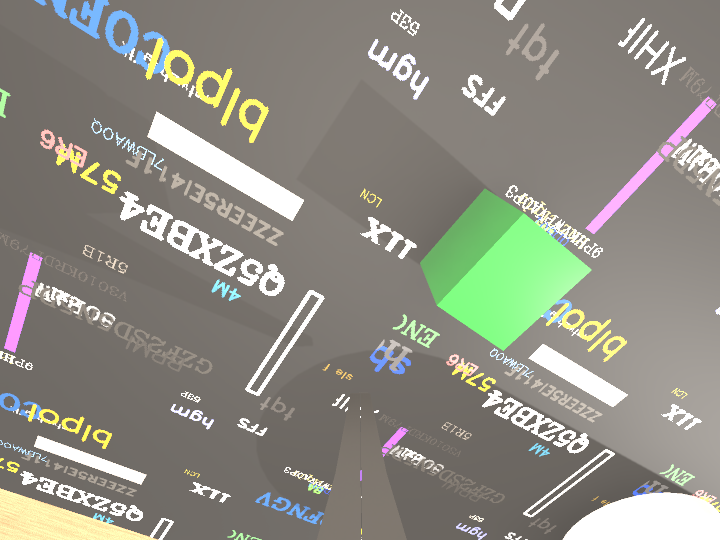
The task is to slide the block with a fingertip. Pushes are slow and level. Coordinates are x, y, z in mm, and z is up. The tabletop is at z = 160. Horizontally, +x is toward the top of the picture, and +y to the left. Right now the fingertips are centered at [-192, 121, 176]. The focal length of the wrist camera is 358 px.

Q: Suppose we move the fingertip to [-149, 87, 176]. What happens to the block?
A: It slides along with almost no turn.

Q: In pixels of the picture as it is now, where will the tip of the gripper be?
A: [463, 296]
